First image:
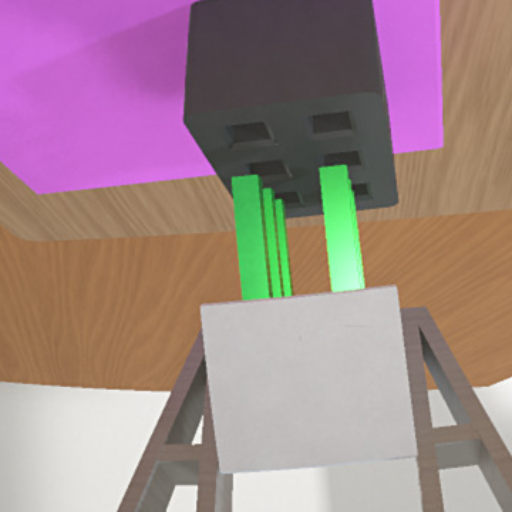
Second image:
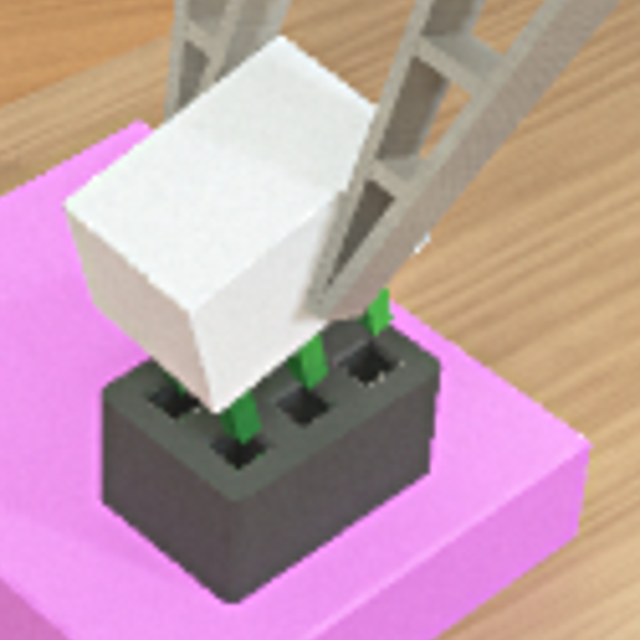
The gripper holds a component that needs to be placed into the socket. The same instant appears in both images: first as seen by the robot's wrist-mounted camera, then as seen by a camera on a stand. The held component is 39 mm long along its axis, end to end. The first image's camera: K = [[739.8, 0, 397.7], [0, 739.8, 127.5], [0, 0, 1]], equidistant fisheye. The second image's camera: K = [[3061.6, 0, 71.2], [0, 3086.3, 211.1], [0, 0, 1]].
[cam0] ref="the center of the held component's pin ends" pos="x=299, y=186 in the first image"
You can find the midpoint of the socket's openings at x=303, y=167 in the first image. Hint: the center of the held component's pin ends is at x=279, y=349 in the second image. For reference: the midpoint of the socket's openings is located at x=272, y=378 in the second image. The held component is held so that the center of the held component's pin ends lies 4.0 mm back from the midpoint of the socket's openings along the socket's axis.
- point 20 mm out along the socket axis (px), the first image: x=310, y=290
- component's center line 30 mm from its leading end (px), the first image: x=321, y=384
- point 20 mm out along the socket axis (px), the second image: x=279, y=267
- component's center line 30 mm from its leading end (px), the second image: x=245, y=211
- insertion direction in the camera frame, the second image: [0.00, 0.76, 0.65]
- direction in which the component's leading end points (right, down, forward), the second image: [0.19, 0.61, 0.77]
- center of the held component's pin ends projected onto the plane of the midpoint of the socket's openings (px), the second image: x=278, y=370
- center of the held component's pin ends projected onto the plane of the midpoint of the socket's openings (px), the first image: x=298, y=163

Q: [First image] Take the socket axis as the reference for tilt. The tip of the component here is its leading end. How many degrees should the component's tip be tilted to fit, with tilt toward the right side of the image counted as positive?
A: 3°

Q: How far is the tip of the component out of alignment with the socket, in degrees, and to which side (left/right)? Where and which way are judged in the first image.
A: 3 degrees, left

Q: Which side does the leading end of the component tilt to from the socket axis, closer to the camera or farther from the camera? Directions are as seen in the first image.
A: closer

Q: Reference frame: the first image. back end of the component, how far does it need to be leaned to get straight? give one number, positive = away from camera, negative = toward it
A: -15°

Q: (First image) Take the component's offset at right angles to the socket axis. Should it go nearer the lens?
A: No

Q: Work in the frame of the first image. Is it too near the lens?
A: Yes

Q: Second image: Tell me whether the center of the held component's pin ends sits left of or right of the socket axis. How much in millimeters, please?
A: right, 1 mm

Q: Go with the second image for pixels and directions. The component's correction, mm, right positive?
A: -1 mm
